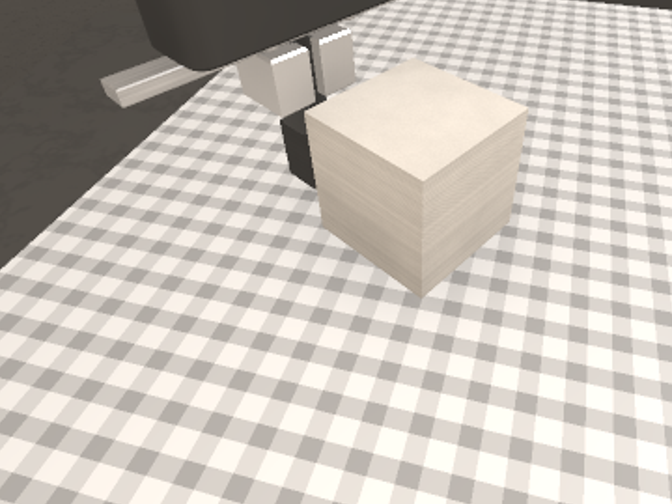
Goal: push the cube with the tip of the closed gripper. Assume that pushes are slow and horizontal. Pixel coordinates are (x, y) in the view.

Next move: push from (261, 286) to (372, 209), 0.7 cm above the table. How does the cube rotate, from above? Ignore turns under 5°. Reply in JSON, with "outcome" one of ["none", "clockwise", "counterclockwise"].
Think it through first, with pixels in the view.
In the view, it goes mostly right.
The center of mass is at (417, 172). Projected to the push's height, it's at (417, 212).
The push's line passes above the center of mass.
Pushing right, above the center of mass, turns it clockwise.
Answer: {"outcome": "clockwise"}
